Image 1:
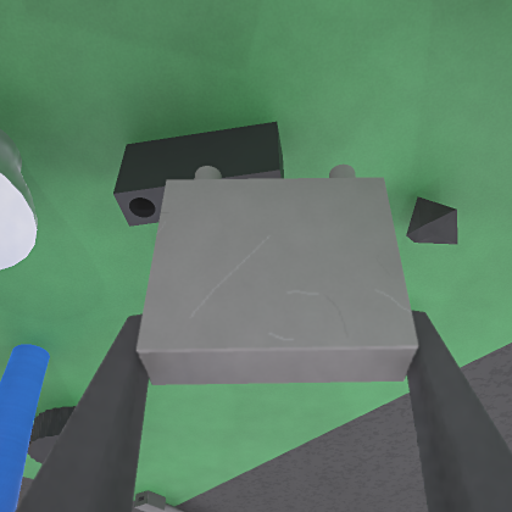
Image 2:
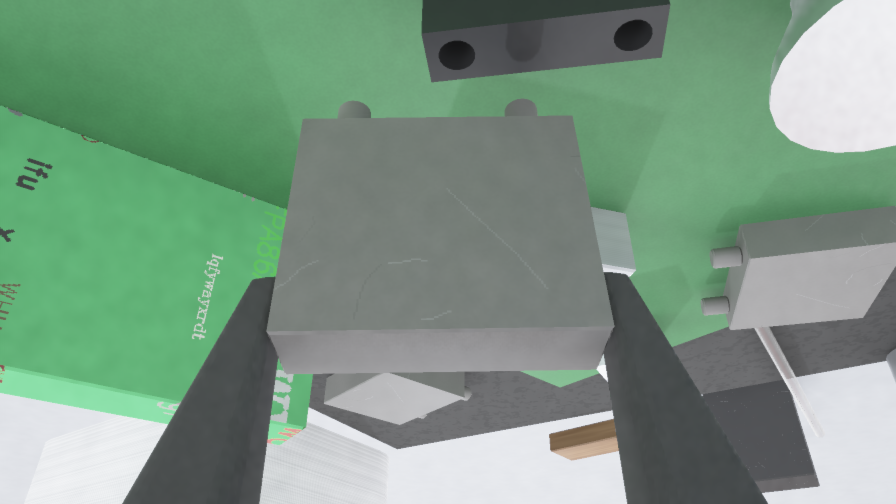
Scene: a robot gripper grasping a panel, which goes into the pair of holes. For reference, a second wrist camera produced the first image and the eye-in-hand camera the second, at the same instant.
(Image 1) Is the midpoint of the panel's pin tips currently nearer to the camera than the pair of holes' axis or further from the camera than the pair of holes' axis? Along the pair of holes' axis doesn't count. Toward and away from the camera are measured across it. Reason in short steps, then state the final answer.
Image 1: leading end at (275,173), pair of holes at (201,199)
Image 2: leading end at (437,110), pair of holes at (543,45)
Let g be the gap along the axis, d the offset away from image 1's camera, and s the offset to the right in image 1
s ≈ 19.0 mm
In image 1 it looks -8.5 mm out along the axis: 0.64 g + 0.76 d - 0.08 s = -8.5
In image 2 it looks 8.7 mm out along the axis: 0.63 g - 0.74 d - 0.24 s = 8.7
Solving: g = 5.2 mm, d = -13.5 mm
So: nearer

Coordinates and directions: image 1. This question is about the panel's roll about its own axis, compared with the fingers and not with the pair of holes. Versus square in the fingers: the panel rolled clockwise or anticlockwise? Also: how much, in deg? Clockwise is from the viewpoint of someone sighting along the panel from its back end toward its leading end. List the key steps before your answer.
Across its leading end, its midline runs from (195,174) to (354,173)
Square in the fingers, that would run from (195,174) to (354,173)
So it's rolled about 0°
So: 0°

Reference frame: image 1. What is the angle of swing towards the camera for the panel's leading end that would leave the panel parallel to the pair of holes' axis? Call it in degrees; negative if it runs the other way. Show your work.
If it were straight, the panel would be seen about 37° from end-on
It's seen about 40° from end-on
Its back end leans 40 - 37 = 3° further from the camera, so its leading end points nearer to the camera
So: -3

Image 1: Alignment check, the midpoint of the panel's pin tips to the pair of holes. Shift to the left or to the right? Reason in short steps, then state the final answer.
Leading end at (275,173), pair of holes at (201,199)
Gap along the axis ≈ 5.2 mm
Pushed straight in, it lands at (274,161)
Its miss has a component of 72.3 px to the right
Scale that way ≈ 3.81 px/mm
Offset = 72.3 / 3.81 = 19.0 mm
So: left

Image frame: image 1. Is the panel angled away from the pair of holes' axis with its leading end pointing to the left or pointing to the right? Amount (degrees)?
1° right

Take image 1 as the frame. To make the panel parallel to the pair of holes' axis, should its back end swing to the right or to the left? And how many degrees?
1° right

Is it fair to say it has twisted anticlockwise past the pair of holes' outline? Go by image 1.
No

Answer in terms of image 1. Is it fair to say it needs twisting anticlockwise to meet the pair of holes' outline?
Yes

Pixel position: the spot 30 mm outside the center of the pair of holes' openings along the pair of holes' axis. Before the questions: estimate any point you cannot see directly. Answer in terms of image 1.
(193,282)

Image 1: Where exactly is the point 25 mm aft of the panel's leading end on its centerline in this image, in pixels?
(276,248)

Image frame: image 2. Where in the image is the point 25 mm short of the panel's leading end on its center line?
(439,204)

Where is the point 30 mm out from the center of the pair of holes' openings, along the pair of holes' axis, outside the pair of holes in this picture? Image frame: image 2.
(557,165)

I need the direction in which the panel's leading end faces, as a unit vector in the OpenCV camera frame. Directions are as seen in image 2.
[-0.01, -0.80, 0.60]

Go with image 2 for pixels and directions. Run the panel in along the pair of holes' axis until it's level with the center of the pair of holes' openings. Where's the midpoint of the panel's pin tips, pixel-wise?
(438,92)
